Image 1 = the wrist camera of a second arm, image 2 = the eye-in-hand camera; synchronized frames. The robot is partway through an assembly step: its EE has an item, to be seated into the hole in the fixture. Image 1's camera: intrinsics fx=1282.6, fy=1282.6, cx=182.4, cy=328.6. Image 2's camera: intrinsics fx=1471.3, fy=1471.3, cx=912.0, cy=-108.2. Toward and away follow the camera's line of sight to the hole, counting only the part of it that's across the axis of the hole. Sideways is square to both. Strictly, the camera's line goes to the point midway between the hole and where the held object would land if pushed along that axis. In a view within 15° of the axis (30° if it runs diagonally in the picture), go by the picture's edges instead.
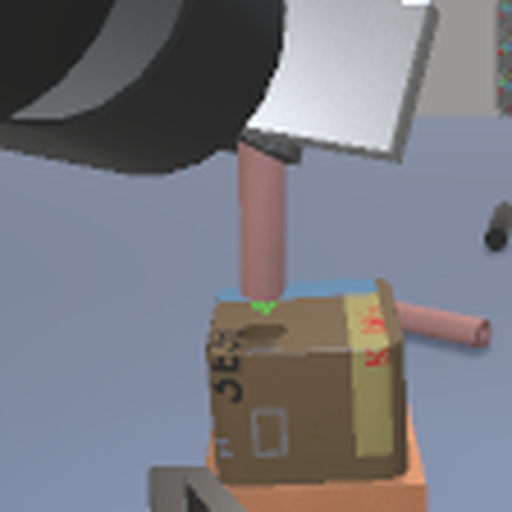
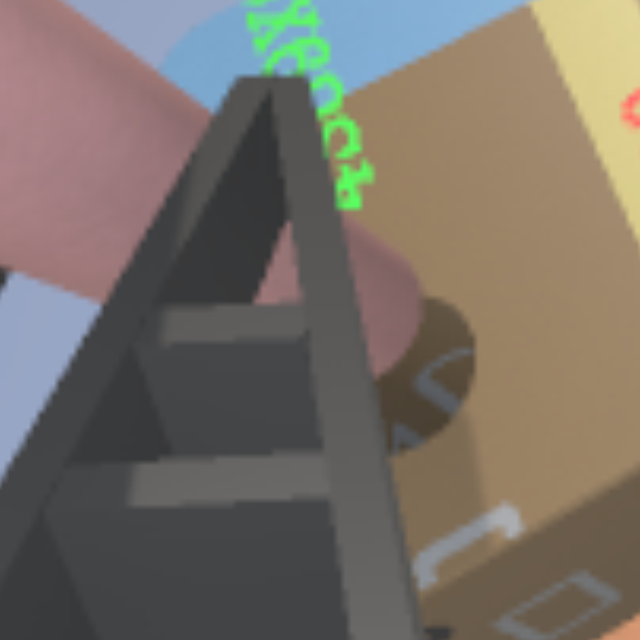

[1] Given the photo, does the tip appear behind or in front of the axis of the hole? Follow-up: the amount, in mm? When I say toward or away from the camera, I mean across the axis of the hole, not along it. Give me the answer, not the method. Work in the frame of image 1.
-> 1.3 mm behind
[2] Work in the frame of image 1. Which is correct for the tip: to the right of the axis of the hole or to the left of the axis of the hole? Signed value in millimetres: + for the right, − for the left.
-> 0.8
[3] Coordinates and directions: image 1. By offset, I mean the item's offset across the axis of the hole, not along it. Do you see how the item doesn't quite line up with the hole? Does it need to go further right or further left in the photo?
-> It needs to go further left.
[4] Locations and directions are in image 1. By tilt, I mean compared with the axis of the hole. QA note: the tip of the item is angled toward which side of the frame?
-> Left
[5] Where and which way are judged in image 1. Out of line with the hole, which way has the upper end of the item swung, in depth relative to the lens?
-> Toward the lens
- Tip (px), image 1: (262, 291)
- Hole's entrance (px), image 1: (261, 331)
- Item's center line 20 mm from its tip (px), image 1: (261, 213)
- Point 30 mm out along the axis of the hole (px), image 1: (252, 205)
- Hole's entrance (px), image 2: (398, 373)
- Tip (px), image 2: (349, 311)
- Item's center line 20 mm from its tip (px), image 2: (247, 255)
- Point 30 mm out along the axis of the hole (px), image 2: (191, 222)
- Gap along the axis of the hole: 9.4 mm
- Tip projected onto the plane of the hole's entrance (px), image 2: (402, 352)
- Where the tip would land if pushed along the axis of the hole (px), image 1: (265, 329)
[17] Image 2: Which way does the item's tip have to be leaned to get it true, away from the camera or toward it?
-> Toward
